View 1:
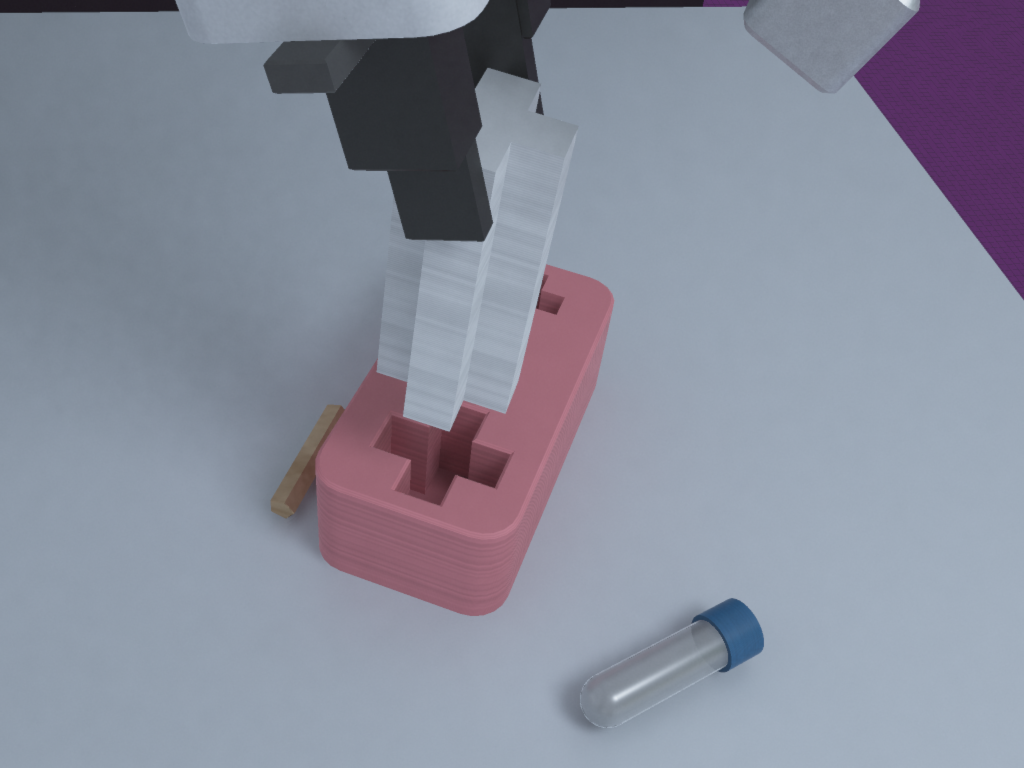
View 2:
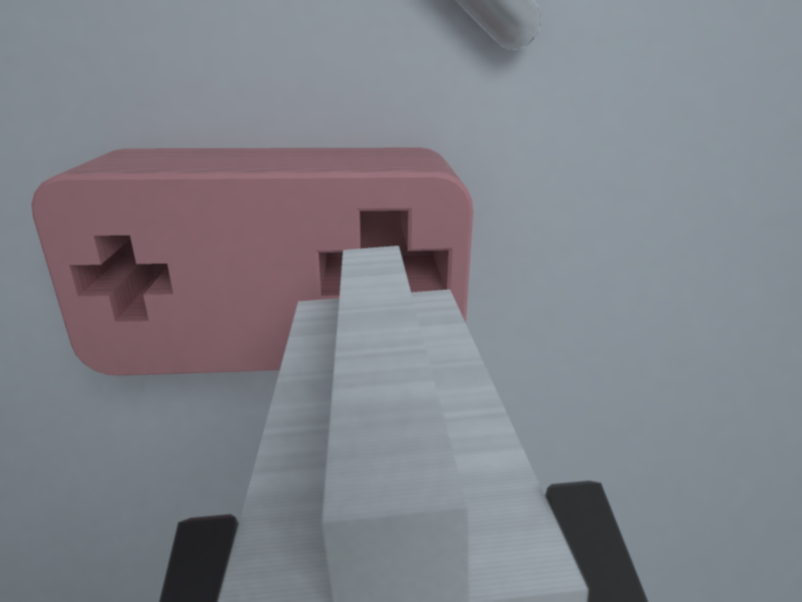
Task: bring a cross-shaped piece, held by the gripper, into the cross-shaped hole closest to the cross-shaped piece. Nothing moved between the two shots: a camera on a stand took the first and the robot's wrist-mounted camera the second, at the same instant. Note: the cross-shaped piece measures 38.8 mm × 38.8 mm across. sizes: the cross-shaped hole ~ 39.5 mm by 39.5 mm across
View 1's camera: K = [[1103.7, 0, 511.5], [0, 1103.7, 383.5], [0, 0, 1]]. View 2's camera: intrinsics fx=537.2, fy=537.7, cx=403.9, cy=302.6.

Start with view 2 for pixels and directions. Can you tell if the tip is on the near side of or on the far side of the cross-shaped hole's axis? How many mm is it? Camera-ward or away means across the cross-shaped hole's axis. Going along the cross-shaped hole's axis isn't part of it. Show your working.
View 2: tip at (376, 319), cross-shaped hole at (384, 274)
View 1: tip at (448, 376), cross-shaped hole at (442, 448)
Let g be the gap along the axis, d the offset away from view 2's camera, and s the offset to the right in view 2
s ≈ -3.4 mm
In view 2 it looks 11.5 mm out along the axis: 0.39 g + 0.92 d + 0.02 s = 11.5
In view 1 it looks 20.9 mm out along the axis: 0.65 g + 0.18 d - 0.74 s = 20.9
Solving: g = 28.1 mm, d = 0.7 mm
Answer: 0.7 mm to the far side
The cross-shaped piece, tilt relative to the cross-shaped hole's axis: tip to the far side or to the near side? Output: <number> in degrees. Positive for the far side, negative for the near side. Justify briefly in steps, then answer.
If it were straight, the cross-shaped piece would be seen about 27° from end-on
It's seen about 24° from end-on
Its rear end leans 27 - 24 = 3° to the near side, so its tip points to the far side
Answer: 3
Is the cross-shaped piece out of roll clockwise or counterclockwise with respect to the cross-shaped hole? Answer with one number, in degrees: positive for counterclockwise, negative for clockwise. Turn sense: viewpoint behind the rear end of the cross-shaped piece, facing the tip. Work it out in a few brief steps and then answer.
Across its tip, its midline runs from (301, 326) to (450, 313)
Matched to the cross-shaped hole, that would run from (301, 322) to (450, 317)
So it's rolled about 3° counterclockwise
Answer: 3
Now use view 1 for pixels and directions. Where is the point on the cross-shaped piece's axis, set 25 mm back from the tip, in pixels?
(458, 315)
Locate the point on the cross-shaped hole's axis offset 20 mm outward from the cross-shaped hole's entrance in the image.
(445, 404)
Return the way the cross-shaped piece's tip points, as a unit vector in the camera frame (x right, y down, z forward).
[-0.15, 0.67, 0.73]
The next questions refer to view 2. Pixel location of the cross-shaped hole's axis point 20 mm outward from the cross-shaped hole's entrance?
(387, 302)
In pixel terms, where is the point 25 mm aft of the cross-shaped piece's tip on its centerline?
(380, 366)
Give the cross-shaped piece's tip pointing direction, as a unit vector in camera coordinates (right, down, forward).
[-0.08, -0.37, 0.92]
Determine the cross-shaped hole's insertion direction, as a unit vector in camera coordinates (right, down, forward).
[-0.08, -0.43, 0.90]
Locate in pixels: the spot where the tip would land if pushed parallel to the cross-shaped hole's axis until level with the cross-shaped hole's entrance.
(373, 277)
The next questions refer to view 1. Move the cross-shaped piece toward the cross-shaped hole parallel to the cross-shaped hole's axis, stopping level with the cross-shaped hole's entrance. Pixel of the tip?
(443, 440)
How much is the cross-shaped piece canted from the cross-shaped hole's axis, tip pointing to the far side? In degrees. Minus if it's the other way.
1
